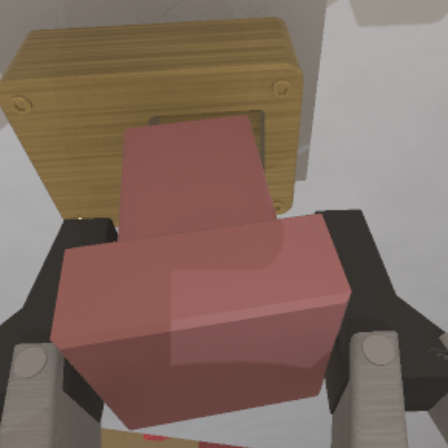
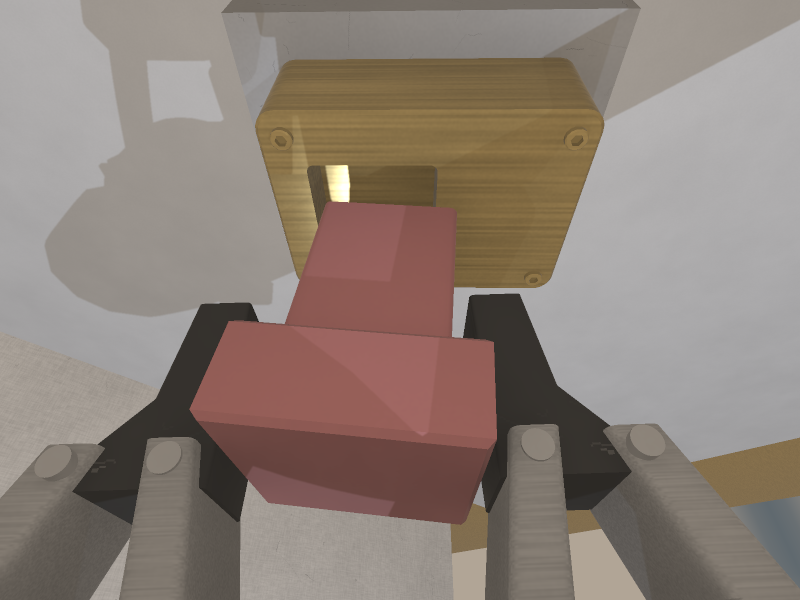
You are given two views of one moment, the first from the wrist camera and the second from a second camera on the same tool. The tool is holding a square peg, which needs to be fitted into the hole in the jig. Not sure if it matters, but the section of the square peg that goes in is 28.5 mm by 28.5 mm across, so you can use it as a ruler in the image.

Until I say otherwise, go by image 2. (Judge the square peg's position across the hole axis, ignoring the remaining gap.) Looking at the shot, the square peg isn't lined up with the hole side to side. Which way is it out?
Right

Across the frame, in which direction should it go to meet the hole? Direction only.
left

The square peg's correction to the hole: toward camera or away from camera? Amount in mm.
Toward camera, 3 mm.

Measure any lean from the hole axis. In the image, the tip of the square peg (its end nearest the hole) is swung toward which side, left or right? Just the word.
right
